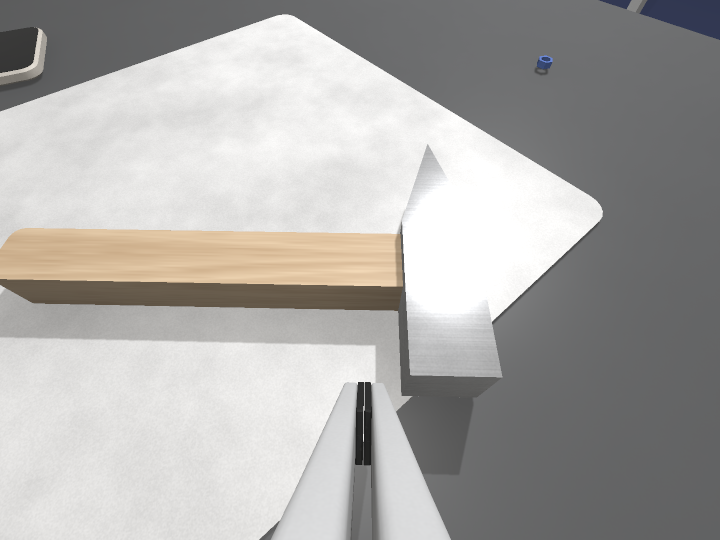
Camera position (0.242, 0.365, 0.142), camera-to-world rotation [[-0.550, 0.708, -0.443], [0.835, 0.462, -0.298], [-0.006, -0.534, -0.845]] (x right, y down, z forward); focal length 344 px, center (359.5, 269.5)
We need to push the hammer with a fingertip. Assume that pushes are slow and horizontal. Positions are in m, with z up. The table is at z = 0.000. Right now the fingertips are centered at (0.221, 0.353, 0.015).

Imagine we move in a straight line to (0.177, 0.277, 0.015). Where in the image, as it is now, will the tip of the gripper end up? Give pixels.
(281, 228)

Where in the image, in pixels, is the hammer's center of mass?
(413, 276)

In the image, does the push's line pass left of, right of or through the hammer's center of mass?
Left of it

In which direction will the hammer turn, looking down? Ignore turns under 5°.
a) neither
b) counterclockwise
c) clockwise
c
